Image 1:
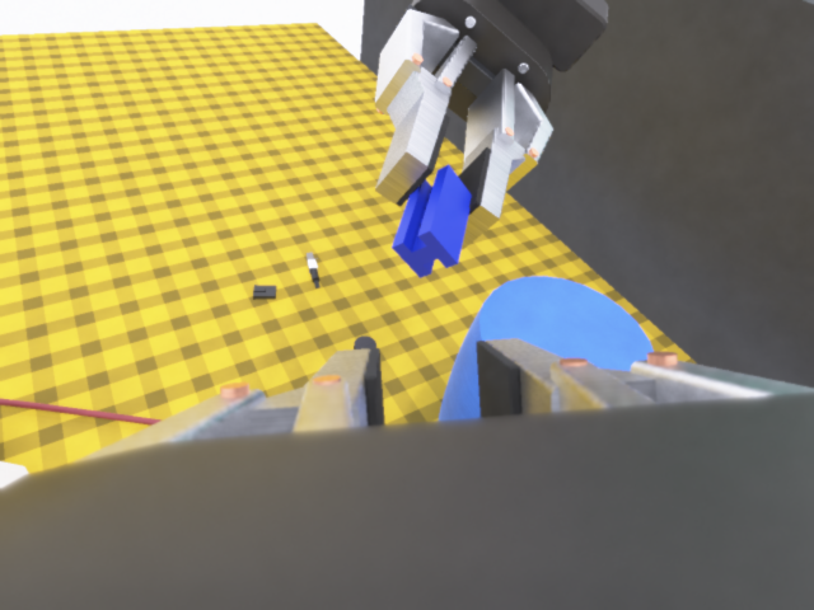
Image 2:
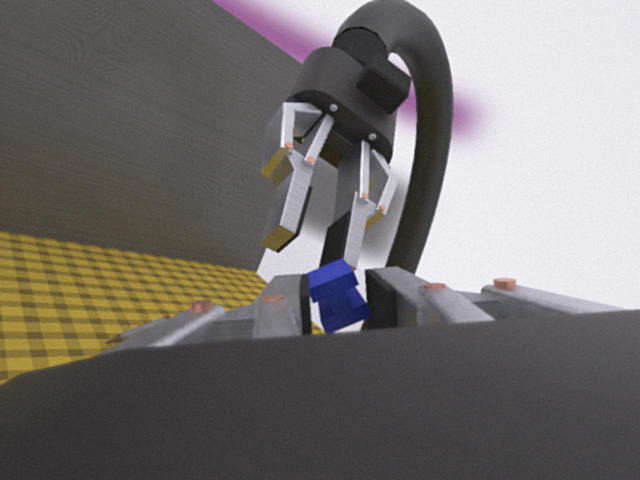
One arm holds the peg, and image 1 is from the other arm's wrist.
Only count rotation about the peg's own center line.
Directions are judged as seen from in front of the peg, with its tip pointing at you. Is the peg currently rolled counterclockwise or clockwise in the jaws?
Clockwise
